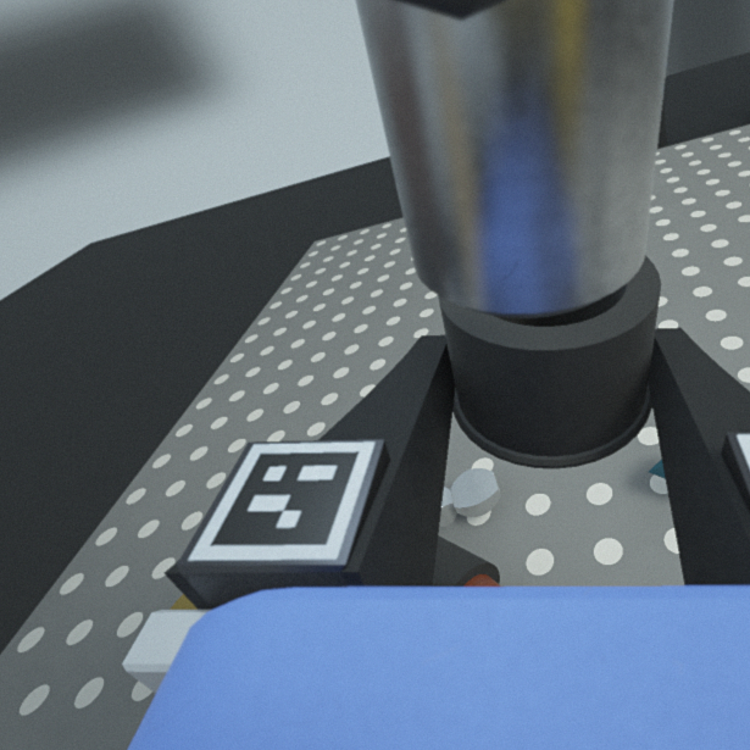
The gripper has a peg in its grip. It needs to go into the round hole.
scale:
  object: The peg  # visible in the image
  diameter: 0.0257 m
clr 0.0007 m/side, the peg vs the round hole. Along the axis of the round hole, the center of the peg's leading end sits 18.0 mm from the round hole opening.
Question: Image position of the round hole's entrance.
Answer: [547, 278]
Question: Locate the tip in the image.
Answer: [529, 261]
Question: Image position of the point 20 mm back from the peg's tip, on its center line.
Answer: [518, 66]
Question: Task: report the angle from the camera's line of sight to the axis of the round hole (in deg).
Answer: 58°
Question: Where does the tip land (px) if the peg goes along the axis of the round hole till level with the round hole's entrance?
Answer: [535, 375]
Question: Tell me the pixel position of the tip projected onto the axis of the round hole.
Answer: [545, 177]
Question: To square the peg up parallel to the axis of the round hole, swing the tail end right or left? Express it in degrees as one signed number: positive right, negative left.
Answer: 0
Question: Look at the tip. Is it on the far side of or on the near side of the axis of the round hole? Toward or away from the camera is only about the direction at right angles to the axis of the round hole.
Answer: Near side
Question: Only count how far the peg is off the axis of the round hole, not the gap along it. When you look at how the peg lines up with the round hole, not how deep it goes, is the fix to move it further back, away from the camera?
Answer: Yes
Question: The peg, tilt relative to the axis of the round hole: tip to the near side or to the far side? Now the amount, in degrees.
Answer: 0°
